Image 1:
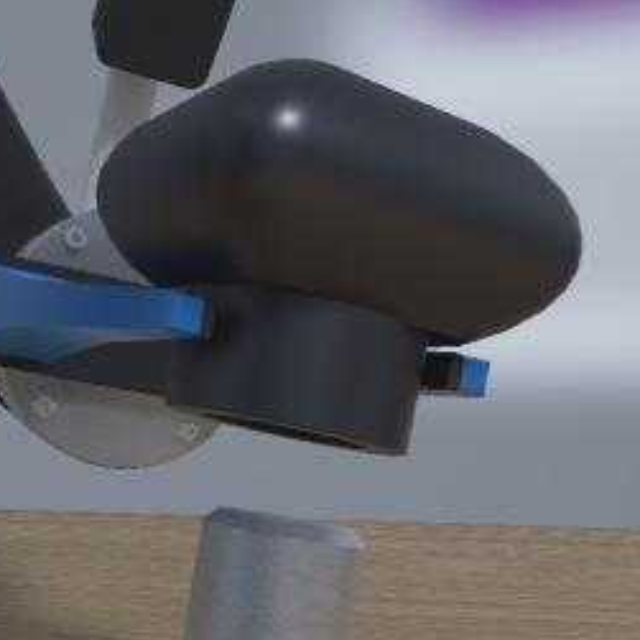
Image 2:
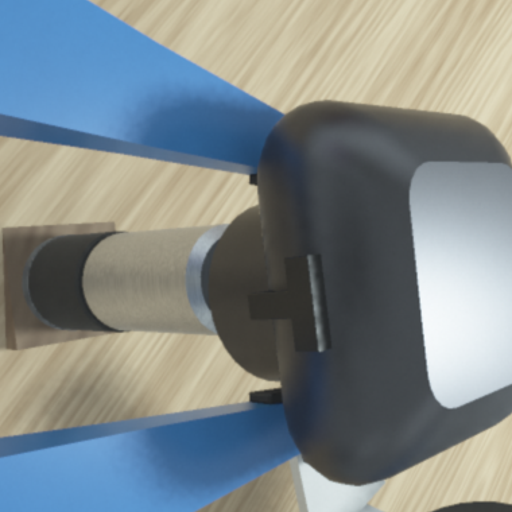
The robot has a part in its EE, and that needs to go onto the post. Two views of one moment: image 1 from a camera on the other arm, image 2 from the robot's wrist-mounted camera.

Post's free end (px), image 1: (285, 518)
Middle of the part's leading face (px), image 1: (283, 431)
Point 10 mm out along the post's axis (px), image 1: (296, 447)
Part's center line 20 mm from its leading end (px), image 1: (312, 292)
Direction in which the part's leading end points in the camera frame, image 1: [-0.21, 0.97, -0.10]
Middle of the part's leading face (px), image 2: (279, 291)
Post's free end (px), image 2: (238, 279)
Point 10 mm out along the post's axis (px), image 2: (272, 279)
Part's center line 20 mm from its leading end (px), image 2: (358, 286)
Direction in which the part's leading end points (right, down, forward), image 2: [-0.78, 0.05, 0.62]
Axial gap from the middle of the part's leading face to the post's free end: 12 mm
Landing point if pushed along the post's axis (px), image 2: (239, 292)
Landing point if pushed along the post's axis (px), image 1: (270, 515)
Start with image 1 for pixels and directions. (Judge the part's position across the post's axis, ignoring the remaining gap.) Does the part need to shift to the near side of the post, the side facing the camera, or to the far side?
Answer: far
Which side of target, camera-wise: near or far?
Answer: Near.
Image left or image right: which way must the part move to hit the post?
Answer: Image right
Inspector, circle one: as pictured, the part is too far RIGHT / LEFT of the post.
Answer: Left
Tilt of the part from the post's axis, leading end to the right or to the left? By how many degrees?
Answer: 2° left
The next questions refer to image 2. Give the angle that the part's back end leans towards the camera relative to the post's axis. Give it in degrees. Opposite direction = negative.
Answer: 0
